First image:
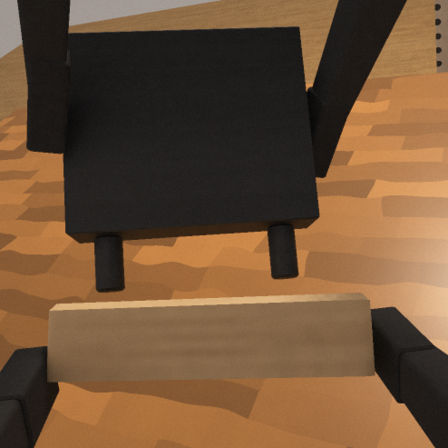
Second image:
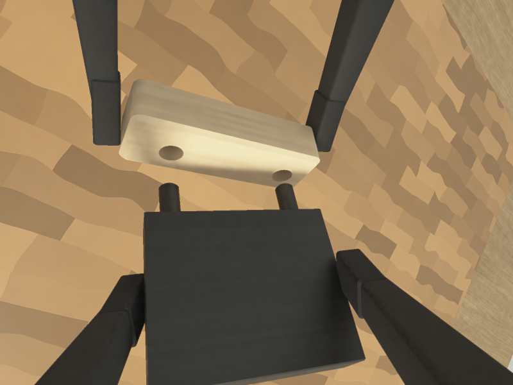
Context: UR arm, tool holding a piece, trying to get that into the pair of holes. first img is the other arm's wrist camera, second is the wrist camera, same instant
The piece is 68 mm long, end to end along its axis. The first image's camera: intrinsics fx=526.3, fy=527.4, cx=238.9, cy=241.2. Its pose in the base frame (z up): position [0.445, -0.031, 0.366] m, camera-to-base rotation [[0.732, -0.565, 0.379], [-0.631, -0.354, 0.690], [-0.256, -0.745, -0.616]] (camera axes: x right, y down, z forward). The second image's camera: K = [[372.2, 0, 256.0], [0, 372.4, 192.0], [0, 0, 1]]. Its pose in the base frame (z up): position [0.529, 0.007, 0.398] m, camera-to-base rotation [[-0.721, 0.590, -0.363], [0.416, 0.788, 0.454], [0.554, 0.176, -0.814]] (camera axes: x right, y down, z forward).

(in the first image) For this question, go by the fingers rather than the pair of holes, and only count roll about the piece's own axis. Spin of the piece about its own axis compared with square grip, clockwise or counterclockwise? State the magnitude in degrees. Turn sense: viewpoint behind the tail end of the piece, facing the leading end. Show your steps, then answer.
Across its leading end, its midline runs from (96, 292) to (298, 277)
Square in the fingers, that would run from (95, 290) to (289, 279)
So it's rolled about 16° clockwise
So: 16 degrees clockwise

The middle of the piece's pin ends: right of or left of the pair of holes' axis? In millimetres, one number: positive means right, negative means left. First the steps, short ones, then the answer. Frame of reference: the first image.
Leading end at (199, 284), pair of holes at (202, 302)
Gap along the axis ≈ 5.0 mm
Pushed straight in, it lands at (199, 304)
Its miss has a component of 2.7 px left
Scale that way ≈ 3.98 px/mm
Offset = 2.7 / 3.98 = 0.7 mm
So: -0.7

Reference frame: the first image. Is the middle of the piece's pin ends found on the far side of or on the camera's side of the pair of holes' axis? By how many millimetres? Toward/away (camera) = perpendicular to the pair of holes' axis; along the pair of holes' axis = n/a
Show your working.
The first image: leading end at (199, 284), pair of holes at (202, 302)
The second image: leading end at (229, 187), pair of holes at (230, 165)
Let g be the gap along the axis, d the offset away from the first image's camera, and s the offset to the right in the first image
s ≈ -0.7 mm
In the first image it looks 4.5 mm out along the axis: 1.0 g - 0.06 d = 4.5
In the second image it looks 8.3 mm out along the axis: 0.82 g + 0.56 d - 0.16 s = 8.3
Solving: g = 4.9 mm, d = 7.4 mm
So: 7.4 mm to the far side

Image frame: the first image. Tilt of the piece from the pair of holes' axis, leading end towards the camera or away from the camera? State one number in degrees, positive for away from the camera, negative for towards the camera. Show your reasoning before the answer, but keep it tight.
Leading end at (199, 284)
50 mm back along its center line: (186, 102)
If it were straight, that would be at (196, 104)
The difference has a component of 1.4 px towards the camera
At about 1.58 px/mm, that's 1.4 / 1.58 = 0.9 mm
Its tail end leans asin(0.9 / 50) = 1° that way, so its leading end points away from the camera
So: 1

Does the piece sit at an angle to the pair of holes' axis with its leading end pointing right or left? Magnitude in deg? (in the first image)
3 degrees right

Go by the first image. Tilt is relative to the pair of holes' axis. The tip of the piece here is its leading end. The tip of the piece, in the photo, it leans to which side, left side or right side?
right

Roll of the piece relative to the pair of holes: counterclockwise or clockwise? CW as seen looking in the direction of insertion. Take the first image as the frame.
Counterclockwise

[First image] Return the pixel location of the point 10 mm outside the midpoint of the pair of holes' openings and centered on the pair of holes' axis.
(201, 261)

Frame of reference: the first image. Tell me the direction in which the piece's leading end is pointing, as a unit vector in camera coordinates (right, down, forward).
[0.08, 0.98, -0.15]

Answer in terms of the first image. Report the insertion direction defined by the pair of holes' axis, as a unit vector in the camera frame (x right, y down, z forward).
[0.03, 0.98, -0.18]

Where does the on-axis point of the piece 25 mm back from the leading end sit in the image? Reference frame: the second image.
(238, 246)

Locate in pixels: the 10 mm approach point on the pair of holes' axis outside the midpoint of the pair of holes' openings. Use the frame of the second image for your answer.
(232, 187)

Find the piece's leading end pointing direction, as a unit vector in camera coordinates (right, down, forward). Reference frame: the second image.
[-0.18, -0.84, 0.51]

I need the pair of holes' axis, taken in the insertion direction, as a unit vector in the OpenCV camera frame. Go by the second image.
[-0.12, -0.85, 0.51]

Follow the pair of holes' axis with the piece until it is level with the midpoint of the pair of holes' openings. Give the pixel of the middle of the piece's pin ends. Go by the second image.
(228, 176)

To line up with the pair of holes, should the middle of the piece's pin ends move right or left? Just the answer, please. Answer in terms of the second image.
Right

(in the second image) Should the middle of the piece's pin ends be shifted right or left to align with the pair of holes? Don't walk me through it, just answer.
Right

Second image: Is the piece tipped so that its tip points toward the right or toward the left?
Its tip points toward the left.
